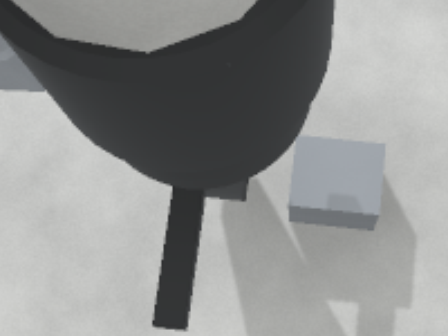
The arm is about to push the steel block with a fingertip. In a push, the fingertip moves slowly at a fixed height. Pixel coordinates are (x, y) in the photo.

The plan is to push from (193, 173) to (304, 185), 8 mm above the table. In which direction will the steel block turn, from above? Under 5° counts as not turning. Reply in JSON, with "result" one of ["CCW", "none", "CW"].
{"result": "none"}

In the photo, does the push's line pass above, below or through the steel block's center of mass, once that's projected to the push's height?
Through it

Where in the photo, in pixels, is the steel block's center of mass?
(336, 184)

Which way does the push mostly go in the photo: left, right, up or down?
right
